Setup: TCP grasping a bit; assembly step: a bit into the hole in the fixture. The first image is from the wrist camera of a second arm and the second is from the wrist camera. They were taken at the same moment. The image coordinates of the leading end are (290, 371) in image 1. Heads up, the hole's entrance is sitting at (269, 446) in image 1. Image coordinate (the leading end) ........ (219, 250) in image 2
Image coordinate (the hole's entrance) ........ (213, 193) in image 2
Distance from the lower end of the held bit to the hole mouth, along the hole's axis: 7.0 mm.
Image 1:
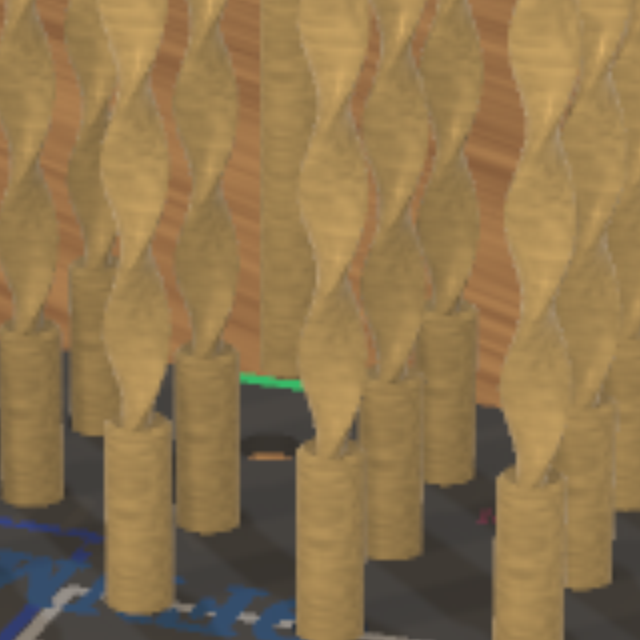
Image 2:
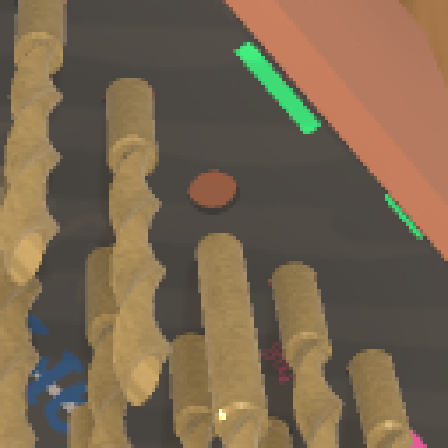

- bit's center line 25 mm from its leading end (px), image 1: (291, 46)
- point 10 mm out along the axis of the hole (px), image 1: (269, 322)
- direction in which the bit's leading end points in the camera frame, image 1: [0.01, 0.94, 0.33]
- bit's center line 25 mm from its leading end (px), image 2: (238, 397)
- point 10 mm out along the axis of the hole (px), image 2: (220, 242)
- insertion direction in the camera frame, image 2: [0.01, -0.39, 0.92]
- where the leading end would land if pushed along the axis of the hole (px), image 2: (214, 216)
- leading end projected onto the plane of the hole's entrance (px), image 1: (290, 458)
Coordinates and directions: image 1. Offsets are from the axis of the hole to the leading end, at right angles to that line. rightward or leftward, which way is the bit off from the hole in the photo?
rightward
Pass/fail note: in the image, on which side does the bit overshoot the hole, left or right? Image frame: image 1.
Right
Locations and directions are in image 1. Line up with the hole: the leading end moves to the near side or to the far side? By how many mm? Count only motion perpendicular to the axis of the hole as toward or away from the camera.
far side, 2 mm
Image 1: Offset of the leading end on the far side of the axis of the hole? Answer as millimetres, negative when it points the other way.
-2
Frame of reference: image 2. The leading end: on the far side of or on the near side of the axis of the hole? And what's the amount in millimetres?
far side, 3 mm
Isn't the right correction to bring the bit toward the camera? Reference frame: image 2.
Yes
